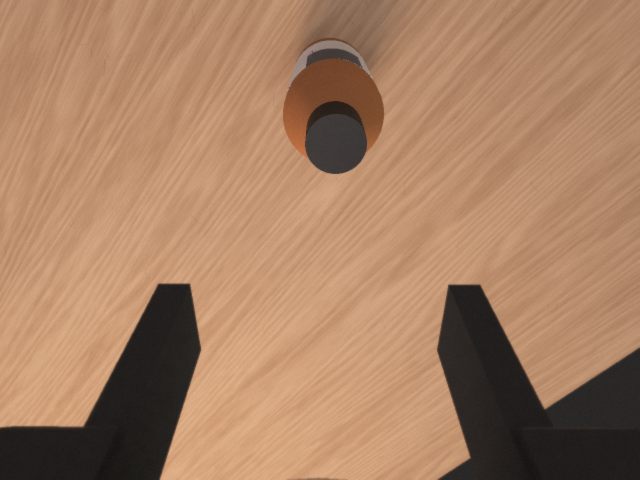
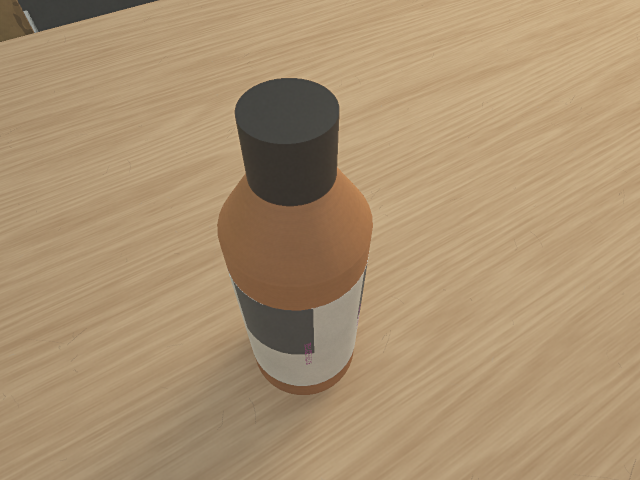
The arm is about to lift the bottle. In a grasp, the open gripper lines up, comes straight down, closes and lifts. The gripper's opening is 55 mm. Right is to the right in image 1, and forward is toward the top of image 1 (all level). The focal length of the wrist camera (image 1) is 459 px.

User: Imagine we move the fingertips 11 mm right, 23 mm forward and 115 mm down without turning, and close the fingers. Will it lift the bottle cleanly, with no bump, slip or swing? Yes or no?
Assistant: No
